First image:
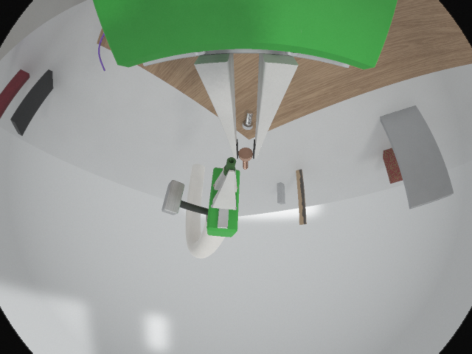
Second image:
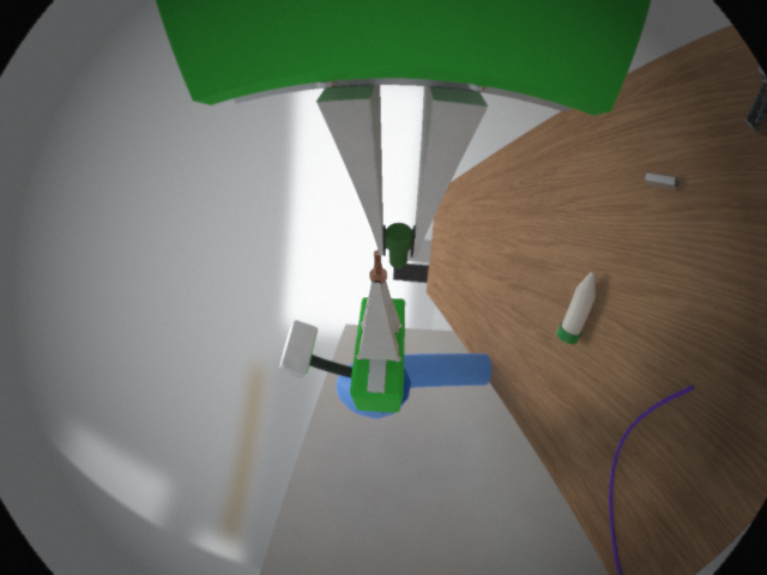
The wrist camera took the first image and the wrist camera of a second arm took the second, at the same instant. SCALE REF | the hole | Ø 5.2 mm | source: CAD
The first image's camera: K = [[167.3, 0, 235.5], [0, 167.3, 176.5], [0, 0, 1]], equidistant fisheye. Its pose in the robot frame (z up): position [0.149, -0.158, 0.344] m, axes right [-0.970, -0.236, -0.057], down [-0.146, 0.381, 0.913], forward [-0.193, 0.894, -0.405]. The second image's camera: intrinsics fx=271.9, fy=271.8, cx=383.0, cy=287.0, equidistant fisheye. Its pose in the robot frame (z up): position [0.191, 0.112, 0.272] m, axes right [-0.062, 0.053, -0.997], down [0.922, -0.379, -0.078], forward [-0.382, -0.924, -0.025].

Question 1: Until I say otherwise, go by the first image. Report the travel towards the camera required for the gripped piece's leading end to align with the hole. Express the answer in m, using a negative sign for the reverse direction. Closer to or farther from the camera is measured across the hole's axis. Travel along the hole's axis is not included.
-0.009
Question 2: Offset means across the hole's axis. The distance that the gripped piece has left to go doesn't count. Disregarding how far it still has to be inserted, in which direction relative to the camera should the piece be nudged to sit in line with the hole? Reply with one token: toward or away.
away
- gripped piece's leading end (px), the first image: (245, 167)
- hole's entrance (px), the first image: (231, 161)
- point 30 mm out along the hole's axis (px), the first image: (235, 141)
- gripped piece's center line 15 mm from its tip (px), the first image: (245, 158)
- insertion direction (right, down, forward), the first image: [-0.14, 0.47, 0.87]
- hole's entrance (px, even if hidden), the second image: (398, 261)
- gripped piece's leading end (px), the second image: (377, 252)
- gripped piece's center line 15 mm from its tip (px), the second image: (378, 269)
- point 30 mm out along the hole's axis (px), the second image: (397, 288)
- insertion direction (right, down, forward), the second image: [-0.03, -0.47, -0.88]
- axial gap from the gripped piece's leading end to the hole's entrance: 0.010 m
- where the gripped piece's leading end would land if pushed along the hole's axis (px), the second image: (376, 241)
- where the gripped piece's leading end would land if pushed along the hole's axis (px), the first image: (243, 172)
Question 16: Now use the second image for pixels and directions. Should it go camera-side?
Yes.
